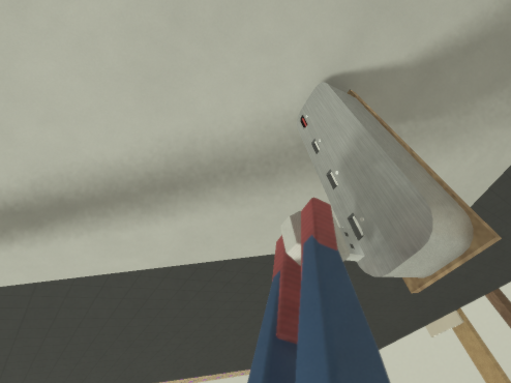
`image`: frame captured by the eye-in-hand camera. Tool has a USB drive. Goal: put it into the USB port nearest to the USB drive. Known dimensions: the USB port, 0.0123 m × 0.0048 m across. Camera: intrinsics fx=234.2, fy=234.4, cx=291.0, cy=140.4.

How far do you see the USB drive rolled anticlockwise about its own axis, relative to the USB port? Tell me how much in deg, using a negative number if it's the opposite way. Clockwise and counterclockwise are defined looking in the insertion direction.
+0.5

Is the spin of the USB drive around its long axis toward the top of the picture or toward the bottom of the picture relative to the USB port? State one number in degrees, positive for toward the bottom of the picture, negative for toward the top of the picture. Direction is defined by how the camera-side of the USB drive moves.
-0.5

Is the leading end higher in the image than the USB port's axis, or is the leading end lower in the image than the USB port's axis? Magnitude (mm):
lower, 7.7 mm

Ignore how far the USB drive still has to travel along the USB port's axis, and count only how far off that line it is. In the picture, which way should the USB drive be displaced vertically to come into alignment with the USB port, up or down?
Up

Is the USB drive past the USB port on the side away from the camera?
No

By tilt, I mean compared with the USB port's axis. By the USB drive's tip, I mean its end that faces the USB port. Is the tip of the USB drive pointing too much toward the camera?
No

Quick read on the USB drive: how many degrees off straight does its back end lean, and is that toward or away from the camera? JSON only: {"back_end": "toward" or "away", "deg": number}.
{"back_end": "toward", "deg": 2.6}
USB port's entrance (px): [355, 226]
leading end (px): [355, 244]
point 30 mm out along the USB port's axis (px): [302, 217]
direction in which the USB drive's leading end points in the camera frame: [0.81, 0.32, 0.48]

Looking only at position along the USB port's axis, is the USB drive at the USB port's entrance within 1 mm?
no
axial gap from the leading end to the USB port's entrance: 6.2 mm
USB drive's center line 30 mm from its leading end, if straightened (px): [295, 238]
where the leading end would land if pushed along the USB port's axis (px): [365, 245]
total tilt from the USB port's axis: 3.3°
